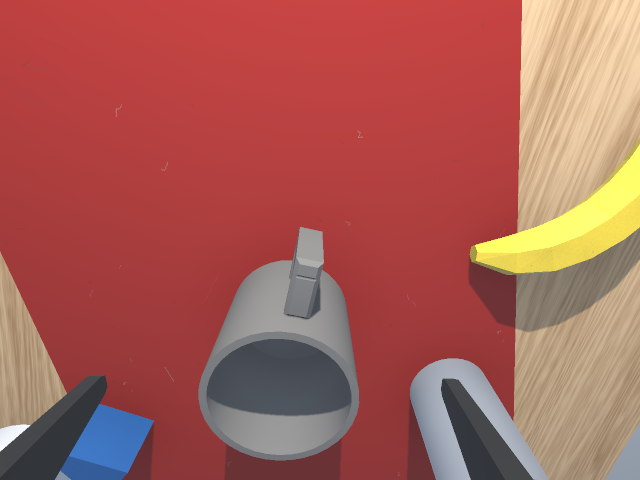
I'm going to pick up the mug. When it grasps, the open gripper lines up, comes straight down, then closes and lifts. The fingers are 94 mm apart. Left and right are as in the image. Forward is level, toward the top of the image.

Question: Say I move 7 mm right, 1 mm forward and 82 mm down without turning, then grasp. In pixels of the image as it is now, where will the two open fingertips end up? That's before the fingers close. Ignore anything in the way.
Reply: [207, 262] and [403, 265]

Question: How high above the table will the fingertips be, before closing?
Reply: 42 mm

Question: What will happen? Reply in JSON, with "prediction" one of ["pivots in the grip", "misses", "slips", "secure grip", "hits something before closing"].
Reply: {"prediction": "secure grip"}

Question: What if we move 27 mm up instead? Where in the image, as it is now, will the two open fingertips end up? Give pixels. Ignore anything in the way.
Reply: [44, 466] and [481, 468]

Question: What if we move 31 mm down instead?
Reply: [151, 320] and [414, 323]

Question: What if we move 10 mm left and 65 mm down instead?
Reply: [159, 279] and [374, 282]

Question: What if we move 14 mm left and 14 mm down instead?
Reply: [86, 349] and [385, 352]

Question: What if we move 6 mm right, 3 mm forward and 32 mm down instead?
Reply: [168, 311] and [432, 314]

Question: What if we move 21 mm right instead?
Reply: [181, 380] and [514, 383]
